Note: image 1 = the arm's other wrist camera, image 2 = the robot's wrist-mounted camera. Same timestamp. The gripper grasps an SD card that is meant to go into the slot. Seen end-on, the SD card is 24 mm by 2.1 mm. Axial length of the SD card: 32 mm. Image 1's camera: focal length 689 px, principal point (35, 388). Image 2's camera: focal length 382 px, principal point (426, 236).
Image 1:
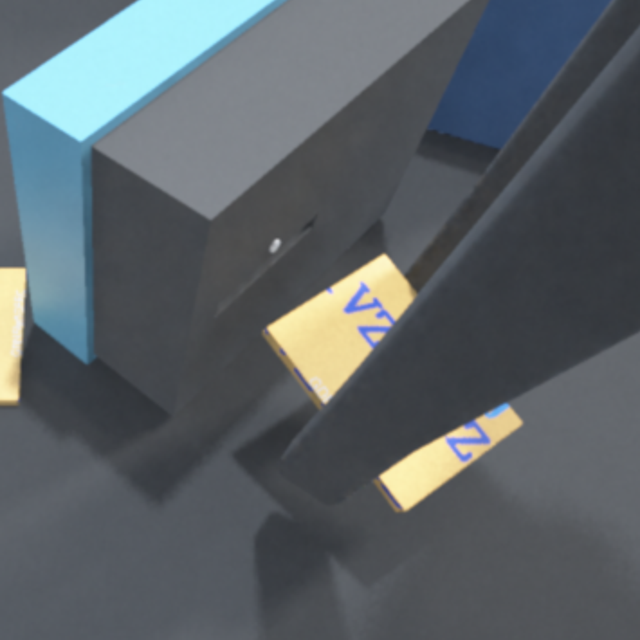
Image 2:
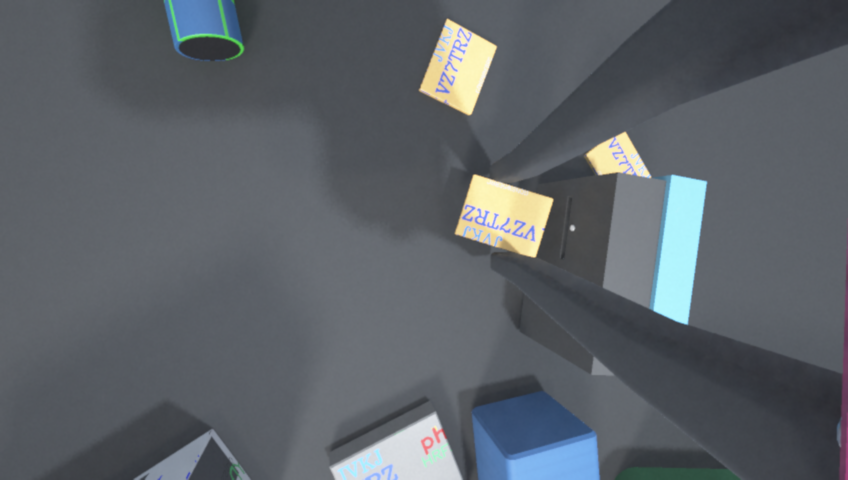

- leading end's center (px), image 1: (323, 292)
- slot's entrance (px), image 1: (267, 264)
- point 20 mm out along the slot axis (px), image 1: (381, 335)
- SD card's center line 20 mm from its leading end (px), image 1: (407, 399)
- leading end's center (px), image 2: (543, 228)
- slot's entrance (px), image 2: (565, 227)
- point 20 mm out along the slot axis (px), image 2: (519, 221)
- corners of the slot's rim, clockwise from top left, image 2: (567, 196), (571, 196), (563, 258), (560, 258)
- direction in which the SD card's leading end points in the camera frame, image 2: [0.95, 0.30, -0.04]
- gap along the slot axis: 0.94 cm
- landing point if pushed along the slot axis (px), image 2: (564, 231)
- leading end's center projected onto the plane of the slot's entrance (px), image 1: (273, 261)
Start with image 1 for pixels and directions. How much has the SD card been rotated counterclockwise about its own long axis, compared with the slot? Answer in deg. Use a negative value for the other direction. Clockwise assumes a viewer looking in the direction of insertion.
+1
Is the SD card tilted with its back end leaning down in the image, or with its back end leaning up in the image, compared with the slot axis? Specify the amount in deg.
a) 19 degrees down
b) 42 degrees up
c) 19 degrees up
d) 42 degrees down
a
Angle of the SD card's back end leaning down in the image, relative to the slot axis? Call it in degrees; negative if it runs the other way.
+19
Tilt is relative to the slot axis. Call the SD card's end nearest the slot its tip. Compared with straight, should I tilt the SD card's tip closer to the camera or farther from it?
Farther from the camera.
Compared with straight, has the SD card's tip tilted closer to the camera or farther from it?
Closer to the camera.
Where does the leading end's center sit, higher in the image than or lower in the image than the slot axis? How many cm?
0.09 cm higher
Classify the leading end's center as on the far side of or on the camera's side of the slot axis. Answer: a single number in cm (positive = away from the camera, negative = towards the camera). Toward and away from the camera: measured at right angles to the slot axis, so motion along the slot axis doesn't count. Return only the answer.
+0.15
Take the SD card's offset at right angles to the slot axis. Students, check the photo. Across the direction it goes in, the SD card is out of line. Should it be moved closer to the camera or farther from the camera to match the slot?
Closer
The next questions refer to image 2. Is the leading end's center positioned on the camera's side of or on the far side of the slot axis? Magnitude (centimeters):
0.05 cm to the far side
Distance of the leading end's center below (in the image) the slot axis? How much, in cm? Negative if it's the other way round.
+0.16
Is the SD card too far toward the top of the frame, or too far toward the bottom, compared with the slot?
Too far toward the bottom
